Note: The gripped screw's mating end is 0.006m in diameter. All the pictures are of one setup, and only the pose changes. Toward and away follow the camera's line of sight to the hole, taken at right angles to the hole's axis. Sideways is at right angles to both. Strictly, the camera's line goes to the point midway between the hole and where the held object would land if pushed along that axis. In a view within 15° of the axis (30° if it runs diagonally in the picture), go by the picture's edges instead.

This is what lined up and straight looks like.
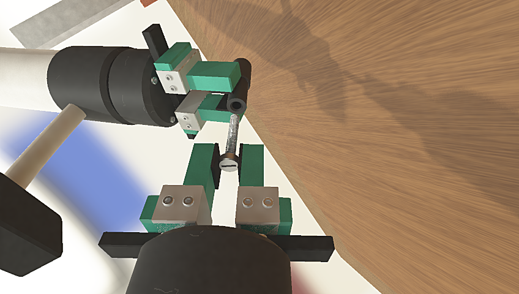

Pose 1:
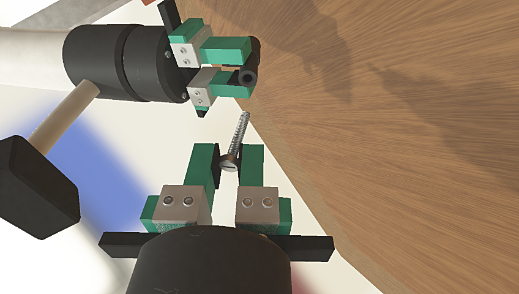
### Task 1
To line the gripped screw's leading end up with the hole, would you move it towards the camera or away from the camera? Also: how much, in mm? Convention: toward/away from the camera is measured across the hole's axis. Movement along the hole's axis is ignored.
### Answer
Towards, 6 mm

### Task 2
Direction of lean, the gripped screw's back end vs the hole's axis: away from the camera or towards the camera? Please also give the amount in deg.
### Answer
Away, 8 degrees

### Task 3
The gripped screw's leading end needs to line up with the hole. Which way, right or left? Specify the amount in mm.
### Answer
Left, 1 mm

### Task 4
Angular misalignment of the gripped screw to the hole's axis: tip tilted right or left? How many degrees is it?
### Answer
Right, 10 degrees
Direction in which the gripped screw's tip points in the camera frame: [0.21, -0.78, 0.59]
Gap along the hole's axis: 30 mm

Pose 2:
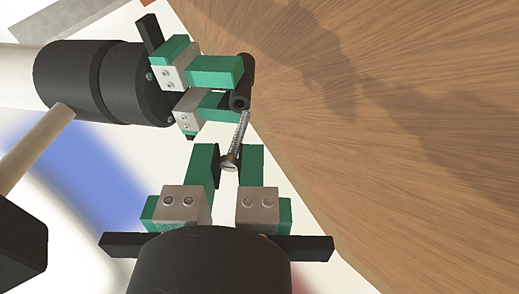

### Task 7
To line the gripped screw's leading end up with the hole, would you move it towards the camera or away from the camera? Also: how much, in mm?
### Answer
Towards, 5 mm

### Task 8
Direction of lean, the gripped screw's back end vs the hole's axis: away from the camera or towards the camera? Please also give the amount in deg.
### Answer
Away, 9 degrees

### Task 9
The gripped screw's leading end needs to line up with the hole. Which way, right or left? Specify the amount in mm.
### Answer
Left, 5 mm

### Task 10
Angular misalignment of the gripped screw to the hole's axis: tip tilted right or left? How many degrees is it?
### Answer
Right, 10 degrees
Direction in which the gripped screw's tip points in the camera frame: [0.21, -0.79, 0.57]
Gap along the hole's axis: 1 mm

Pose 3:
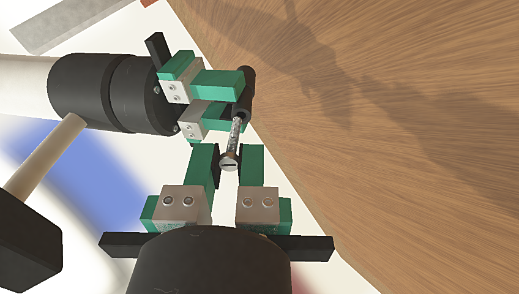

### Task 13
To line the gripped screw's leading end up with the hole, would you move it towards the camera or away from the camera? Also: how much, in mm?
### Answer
0 mm

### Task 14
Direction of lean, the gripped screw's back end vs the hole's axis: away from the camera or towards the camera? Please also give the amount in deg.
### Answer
Towards, 4 degrees

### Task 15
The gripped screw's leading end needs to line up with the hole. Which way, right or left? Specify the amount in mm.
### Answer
Right, 2 mm

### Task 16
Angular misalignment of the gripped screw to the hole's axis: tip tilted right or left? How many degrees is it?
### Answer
Right, 3 degrees
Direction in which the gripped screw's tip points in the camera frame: [0.05, -0.67, 0.74]
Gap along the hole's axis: 3 mm

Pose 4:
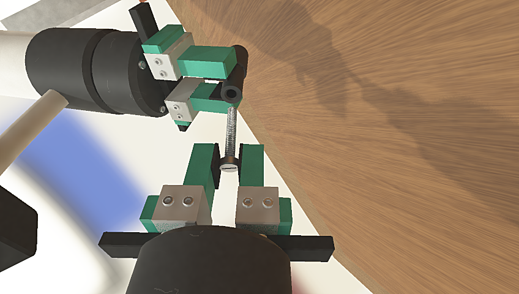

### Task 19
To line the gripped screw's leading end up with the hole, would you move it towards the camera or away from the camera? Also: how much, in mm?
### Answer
Towards, 5 mm

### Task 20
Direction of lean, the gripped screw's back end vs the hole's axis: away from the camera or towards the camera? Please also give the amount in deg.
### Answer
Away, 12 degrees

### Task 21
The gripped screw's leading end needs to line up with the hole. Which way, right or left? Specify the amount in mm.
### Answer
Left, 2 mm

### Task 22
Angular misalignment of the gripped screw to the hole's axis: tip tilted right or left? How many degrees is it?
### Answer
Left, 4 degrees
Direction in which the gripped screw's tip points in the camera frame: [-0.01, -0.86, 0.51]
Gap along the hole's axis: 7 mm

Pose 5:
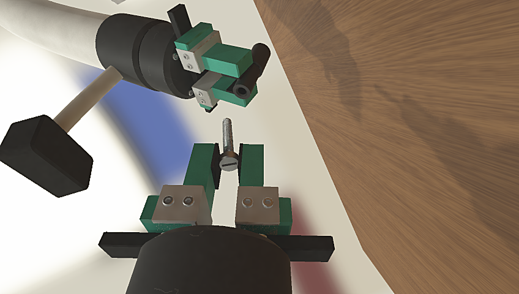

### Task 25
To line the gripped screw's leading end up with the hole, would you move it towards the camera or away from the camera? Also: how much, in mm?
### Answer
0 mm

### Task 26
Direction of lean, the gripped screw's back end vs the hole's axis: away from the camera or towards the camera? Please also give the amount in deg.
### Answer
Towards, 21 degrees

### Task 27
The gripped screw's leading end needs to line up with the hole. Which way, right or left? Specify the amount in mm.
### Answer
0 mm

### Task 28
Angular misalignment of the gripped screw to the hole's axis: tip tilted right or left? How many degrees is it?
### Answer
Left, 16 degrees
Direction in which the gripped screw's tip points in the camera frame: [-0.13, -0.64, 0.76]
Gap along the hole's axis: 30 mm
